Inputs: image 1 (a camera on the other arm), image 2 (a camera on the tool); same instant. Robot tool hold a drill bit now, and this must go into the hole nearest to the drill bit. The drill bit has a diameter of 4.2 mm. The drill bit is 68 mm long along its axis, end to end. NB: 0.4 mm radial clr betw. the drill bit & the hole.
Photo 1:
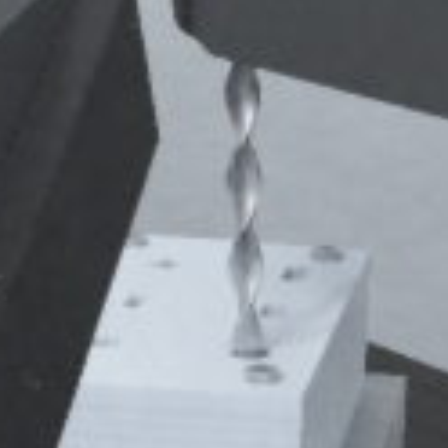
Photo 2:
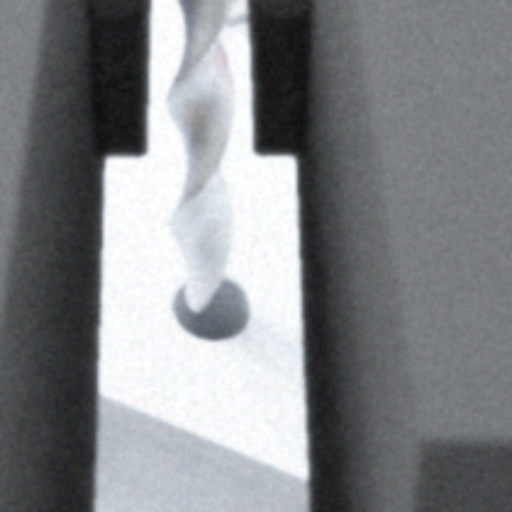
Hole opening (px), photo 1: (250, 352)
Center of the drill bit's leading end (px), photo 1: (247, 344)
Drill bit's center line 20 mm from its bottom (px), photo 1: (244, 186)
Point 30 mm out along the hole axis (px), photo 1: (258, 112)
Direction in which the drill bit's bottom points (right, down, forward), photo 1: [-0.04, 0.96, 0.28]
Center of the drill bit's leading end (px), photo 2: (201, 285)
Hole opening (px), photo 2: (213, 306)
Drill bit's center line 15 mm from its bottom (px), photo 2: (200, 117)
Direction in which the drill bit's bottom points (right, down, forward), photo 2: [0.00, 0.81, 0.59]
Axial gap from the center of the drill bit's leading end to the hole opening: 0.1 cm
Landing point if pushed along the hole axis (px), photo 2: (200, 297)
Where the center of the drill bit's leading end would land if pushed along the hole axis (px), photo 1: (246, 354)

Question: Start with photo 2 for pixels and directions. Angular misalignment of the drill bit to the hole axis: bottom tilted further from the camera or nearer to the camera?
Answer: Nearer

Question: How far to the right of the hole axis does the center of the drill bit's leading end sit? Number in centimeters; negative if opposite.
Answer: -0.1

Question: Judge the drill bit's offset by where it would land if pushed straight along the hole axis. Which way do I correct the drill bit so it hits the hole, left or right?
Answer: right

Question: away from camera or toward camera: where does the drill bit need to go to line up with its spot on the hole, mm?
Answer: toward camera, 1 mm

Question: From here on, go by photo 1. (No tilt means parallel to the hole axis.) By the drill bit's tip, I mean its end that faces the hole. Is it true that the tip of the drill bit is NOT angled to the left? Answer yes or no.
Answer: yes

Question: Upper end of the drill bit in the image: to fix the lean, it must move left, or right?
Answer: right
